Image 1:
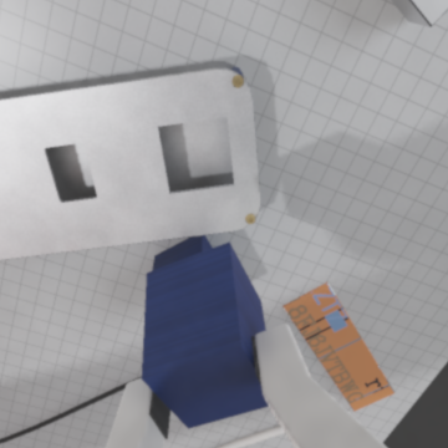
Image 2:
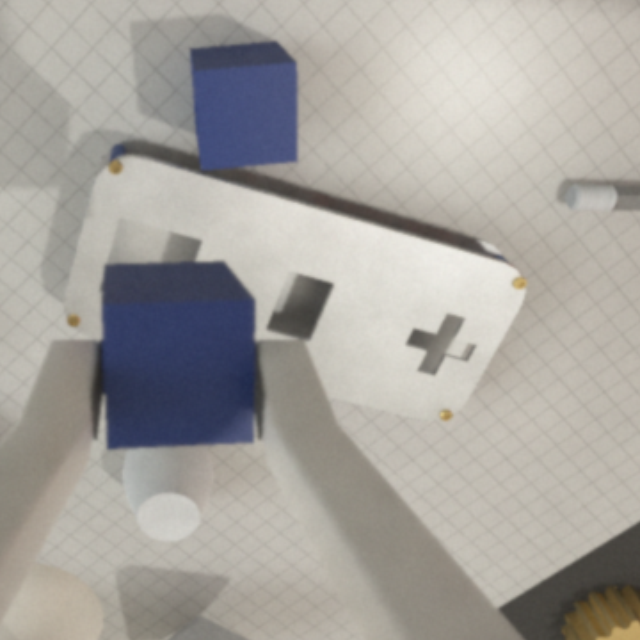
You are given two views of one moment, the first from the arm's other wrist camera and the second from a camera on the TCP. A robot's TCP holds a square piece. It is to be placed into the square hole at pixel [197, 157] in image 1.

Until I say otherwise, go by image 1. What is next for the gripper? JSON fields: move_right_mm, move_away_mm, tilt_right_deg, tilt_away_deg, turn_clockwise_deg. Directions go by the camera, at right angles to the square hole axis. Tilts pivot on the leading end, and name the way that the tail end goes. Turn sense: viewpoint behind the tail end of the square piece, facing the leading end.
{"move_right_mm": -4.0, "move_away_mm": -19.9, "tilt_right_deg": -3, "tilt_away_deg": -14, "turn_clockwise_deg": 17}
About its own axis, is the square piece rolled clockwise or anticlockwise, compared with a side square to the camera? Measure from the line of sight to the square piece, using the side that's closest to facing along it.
anticlockwise
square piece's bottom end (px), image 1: [206, 287]
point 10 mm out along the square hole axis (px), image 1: [196, 164]
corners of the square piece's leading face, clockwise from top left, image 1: [146, 272], [229, 241], [261, 301], [185, 326]
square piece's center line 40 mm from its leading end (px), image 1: [212, 388]
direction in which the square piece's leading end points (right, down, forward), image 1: [-0.05, -0.74, 0.67]
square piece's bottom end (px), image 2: [165, 320]
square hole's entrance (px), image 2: [149, 266]
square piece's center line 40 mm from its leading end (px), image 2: [179, 373]
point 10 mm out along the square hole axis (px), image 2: [149, 279]
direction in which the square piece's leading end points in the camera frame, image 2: [-0.08, -0.23, 0.97]
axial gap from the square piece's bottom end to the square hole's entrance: 75.3 mm
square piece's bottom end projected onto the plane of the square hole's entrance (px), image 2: [164, 211]
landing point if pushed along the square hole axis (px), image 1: [205, 202]
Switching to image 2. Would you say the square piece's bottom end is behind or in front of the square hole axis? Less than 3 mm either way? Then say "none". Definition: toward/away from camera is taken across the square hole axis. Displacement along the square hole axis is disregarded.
in front
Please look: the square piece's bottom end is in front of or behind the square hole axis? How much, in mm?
in front, 19.8 mm
